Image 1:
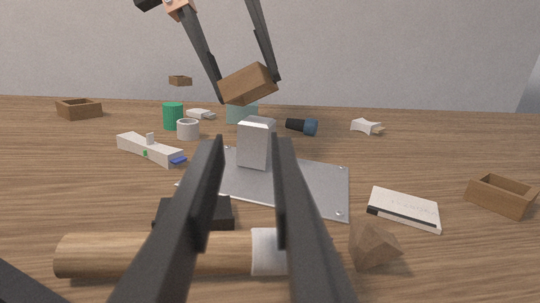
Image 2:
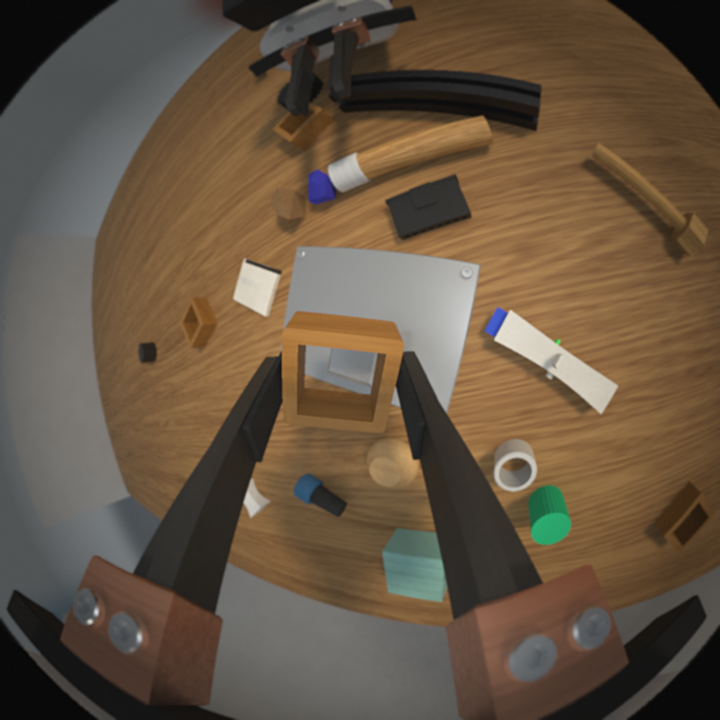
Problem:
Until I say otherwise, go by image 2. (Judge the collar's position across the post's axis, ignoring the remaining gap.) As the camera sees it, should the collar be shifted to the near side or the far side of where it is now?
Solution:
the far side
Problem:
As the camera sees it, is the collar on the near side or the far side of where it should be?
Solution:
the near side
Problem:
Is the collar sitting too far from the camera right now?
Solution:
No
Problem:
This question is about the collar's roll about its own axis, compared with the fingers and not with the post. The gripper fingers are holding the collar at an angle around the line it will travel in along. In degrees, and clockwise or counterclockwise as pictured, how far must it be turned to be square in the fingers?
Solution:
9 degrees, counterclockwise
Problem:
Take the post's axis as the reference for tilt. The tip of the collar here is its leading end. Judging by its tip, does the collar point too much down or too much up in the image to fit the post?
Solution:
up
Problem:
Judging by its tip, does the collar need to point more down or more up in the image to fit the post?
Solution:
down
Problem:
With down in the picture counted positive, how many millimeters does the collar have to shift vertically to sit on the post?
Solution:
-1.9 mm
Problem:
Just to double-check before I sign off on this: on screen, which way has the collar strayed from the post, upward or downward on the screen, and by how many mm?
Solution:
Downward, 1.9 mm
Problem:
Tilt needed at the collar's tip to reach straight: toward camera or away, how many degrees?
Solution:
Toward, 24°
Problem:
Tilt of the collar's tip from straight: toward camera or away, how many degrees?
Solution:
Away, 24°
